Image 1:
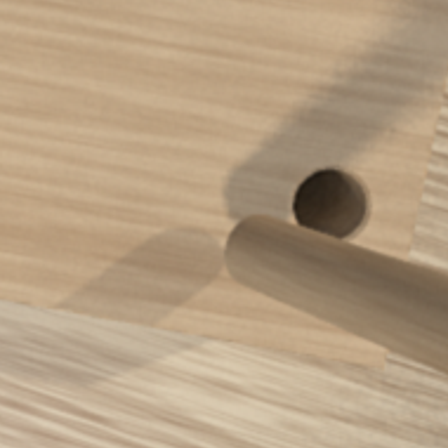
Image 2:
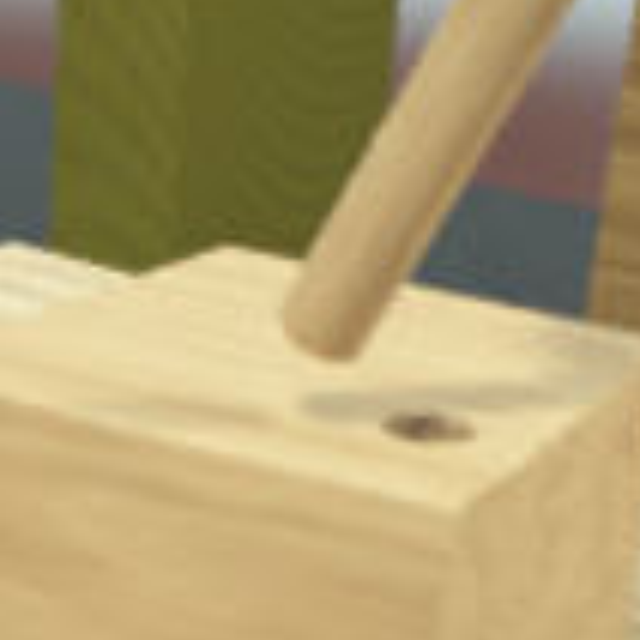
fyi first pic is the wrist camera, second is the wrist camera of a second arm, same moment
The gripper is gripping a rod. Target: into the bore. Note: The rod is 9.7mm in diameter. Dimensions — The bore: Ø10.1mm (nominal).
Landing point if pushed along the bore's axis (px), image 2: (306, 418)
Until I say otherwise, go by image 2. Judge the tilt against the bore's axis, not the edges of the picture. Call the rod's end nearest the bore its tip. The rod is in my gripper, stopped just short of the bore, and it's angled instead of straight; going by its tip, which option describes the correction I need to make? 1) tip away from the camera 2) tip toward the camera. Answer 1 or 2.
2
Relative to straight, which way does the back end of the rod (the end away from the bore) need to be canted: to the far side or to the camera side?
Far side
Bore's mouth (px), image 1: (330, 205)
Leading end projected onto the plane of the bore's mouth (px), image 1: (242, 237)
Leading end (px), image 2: (314, 340)
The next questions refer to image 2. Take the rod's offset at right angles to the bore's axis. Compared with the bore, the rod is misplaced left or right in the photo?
Left
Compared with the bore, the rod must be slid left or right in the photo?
Right
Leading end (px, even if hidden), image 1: (251, 248)
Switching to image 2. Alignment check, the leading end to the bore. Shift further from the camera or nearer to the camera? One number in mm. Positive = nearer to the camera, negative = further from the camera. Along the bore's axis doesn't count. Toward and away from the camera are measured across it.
-1.8
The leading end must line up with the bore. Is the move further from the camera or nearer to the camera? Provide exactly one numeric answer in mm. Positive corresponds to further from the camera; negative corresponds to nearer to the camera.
1.8
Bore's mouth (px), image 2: (426, 426)
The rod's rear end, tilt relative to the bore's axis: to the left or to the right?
Right
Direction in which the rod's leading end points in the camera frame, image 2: [-0.47, 0.73, 0.49]
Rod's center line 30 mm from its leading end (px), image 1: (403, 307)
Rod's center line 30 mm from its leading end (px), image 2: (463, 86)
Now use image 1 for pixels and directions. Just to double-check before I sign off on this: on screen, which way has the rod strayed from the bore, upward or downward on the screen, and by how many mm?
Downward, 4.5 mm
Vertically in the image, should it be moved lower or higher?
Higher
